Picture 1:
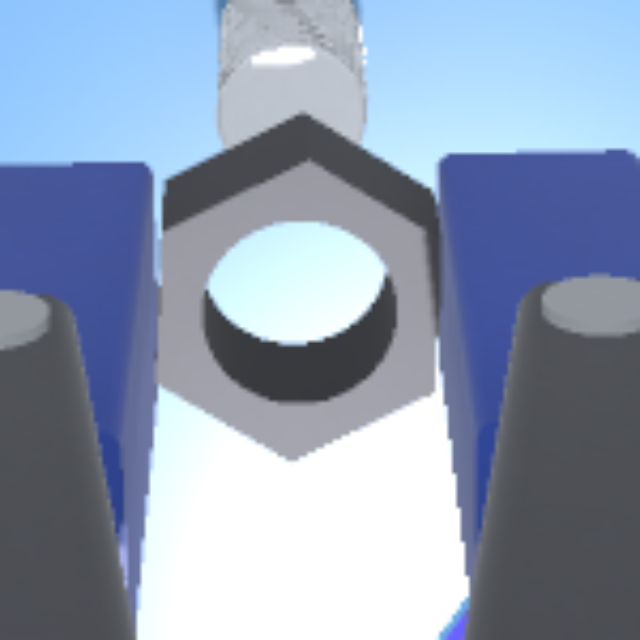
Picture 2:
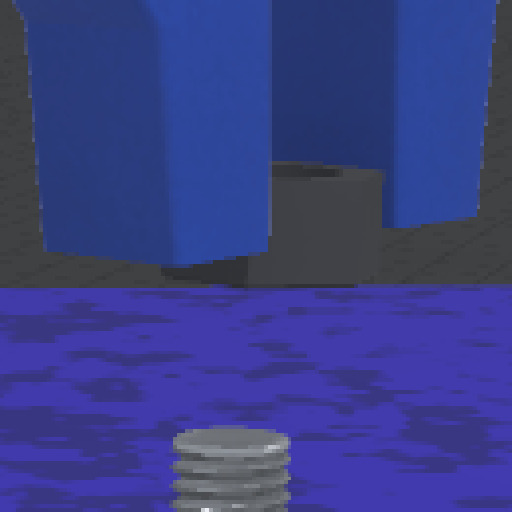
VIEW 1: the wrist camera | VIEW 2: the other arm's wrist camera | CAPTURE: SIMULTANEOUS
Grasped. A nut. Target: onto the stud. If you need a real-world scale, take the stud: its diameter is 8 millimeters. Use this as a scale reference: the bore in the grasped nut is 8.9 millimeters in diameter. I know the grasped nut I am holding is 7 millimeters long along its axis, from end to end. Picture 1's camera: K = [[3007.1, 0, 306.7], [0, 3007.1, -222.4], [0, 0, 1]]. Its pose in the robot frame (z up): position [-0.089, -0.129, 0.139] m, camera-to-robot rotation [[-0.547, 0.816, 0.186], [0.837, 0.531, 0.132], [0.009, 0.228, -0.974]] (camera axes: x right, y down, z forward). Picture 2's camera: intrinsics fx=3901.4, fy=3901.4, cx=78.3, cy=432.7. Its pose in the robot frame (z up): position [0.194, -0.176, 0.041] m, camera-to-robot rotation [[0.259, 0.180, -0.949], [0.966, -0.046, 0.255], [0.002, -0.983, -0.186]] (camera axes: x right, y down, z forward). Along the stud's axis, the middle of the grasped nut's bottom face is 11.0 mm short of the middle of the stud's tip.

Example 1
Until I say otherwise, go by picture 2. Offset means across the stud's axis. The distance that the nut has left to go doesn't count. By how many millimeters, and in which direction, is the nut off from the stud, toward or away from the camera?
1.9 mm toward the camera
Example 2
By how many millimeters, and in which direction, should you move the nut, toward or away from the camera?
1.9 mm away from the camera
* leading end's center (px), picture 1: (294,256)
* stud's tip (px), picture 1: (291,115)
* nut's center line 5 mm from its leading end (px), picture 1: (298,297)
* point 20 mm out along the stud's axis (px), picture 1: (293,267)
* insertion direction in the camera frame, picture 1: [-0.01, -0.23, 0.97]
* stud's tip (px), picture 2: (231,437)
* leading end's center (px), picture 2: (271,276)
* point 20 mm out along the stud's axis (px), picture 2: (234,134)
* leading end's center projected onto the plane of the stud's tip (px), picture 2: (269,443)
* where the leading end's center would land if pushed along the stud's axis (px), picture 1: (293,174)
